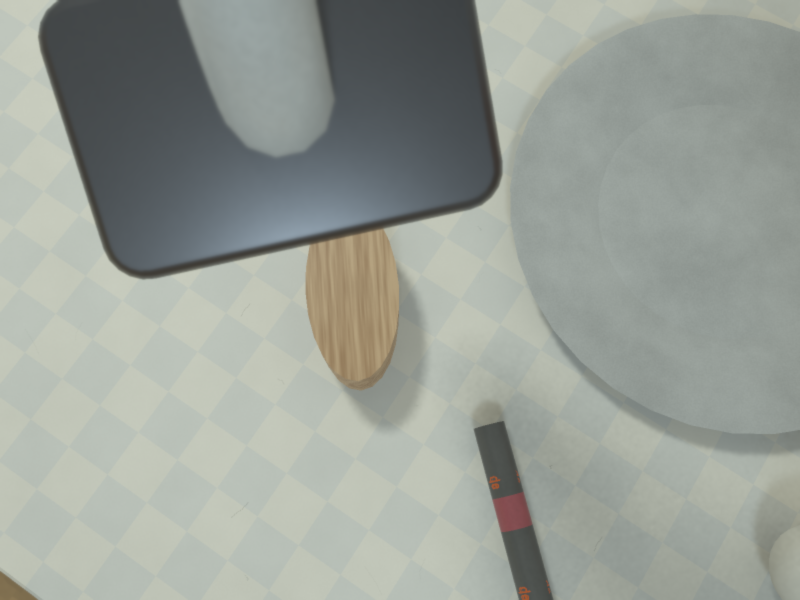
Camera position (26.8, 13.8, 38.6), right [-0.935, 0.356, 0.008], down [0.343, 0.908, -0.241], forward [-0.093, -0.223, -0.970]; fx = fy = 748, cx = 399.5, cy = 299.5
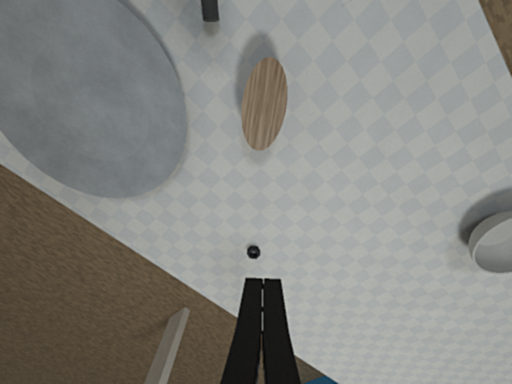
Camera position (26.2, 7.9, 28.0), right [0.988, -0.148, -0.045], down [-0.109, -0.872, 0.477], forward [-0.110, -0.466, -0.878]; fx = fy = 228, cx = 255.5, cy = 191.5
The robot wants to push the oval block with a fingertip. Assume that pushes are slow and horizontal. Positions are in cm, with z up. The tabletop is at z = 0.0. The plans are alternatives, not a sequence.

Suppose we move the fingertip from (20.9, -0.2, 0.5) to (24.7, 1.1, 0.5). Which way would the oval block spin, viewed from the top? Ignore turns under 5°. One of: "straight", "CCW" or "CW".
CCW

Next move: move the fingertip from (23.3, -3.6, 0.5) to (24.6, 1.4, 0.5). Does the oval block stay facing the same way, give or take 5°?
Yes

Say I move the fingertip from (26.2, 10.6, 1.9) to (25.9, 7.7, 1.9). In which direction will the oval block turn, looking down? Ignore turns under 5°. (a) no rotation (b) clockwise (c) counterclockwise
a
